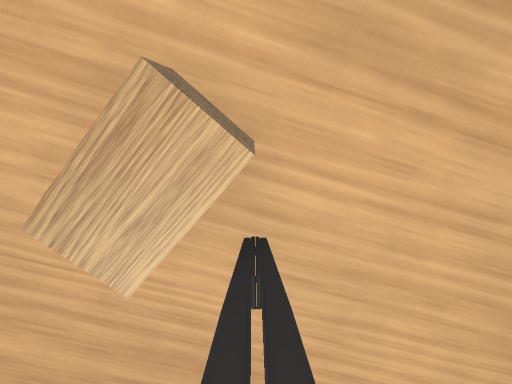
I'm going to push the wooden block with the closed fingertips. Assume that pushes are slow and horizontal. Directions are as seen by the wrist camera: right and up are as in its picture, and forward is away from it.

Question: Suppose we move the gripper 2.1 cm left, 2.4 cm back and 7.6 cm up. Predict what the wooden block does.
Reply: It slides, and turns counterclockwise by about 35° (seen from above).

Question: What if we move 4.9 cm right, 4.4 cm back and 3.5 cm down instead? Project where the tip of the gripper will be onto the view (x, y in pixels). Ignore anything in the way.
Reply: (370, 352)

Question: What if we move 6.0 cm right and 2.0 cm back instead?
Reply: (373, 257)
